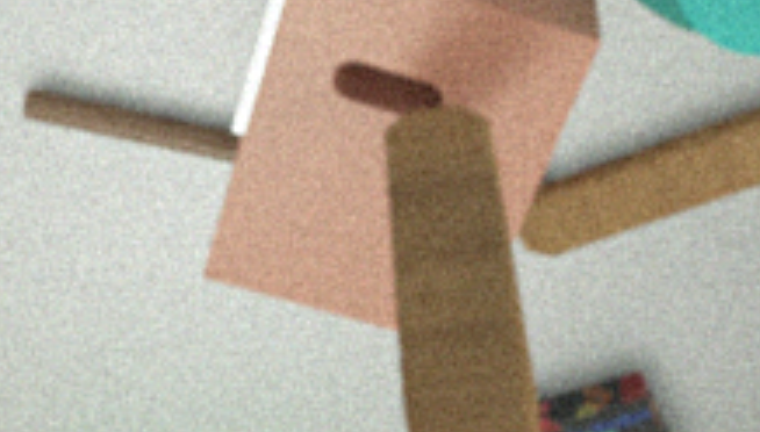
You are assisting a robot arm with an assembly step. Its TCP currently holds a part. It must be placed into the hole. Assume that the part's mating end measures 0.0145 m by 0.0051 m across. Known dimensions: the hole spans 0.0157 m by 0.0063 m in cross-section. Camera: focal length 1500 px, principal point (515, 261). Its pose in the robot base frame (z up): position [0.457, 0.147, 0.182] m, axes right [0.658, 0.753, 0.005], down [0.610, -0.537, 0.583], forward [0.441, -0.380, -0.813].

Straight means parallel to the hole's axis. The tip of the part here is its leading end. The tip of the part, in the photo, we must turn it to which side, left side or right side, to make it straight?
right

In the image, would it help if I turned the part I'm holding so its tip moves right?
Yes

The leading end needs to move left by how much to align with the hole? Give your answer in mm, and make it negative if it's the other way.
7

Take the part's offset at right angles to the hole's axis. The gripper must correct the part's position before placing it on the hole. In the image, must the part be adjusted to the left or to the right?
To the left

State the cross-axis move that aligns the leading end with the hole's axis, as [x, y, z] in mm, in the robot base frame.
[-6.0, -3.4, 0.0]

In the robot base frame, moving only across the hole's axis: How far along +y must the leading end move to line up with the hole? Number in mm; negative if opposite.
-3

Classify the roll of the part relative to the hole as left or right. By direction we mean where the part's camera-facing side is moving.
left

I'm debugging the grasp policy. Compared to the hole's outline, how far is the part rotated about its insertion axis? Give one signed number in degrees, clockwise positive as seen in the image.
-23°

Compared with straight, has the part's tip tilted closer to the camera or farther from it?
Closer to the camera.

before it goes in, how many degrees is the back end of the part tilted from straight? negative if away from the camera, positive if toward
-3°

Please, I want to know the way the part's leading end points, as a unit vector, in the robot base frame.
[-0.11, -0.04, -0.99]

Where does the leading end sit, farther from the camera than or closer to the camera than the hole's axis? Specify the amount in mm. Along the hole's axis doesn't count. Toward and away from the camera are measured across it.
1 mm farther

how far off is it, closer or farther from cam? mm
farther, 1 mm

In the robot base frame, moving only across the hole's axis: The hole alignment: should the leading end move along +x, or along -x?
-x

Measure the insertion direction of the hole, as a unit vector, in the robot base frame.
[0.00, 0.00, -1.00]

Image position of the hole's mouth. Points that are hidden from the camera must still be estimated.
(388, 91)

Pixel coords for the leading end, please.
(435, 116)

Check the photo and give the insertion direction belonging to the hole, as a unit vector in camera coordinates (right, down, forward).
[0.00, -0.58, 0.81]

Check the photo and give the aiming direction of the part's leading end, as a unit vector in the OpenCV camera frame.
[-0.11, -0.63, 0.77]

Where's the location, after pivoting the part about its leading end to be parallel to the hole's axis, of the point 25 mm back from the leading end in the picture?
(428, 220)

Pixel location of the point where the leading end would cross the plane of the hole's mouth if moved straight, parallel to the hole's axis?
(436, 106)

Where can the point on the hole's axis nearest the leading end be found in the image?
(386, 101)
